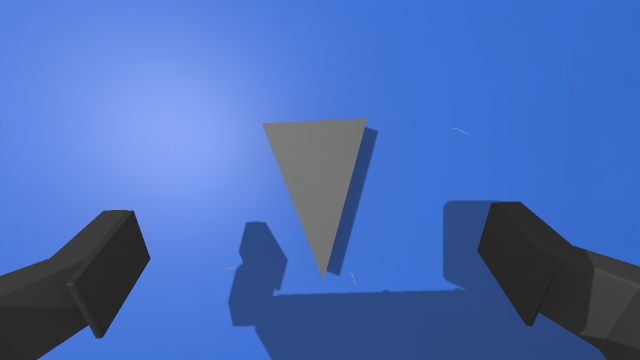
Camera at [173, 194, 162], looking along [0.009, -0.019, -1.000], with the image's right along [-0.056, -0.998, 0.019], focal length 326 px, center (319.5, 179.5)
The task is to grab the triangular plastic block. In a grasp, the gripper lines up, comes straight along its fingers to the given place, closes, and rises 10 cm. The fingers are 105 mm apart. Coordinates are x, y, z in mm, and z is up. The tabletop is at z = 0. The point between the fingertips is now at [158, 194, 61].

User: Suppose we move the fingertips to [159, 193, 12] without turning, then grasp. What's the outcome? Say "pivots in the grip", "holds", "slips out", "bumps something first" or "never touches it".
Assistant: holds

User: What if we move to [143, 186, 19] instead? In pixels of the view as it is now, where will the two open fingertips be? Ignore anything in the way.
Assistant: [215, 254] and [454, 248]

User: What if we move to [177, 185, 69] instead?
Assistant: [159, 171] and [524, 164]

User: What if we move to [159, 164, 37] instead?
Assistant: [257, 219] and [527, 213]

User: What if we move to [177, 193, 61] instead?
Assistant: [142, 173] and [482, 166]
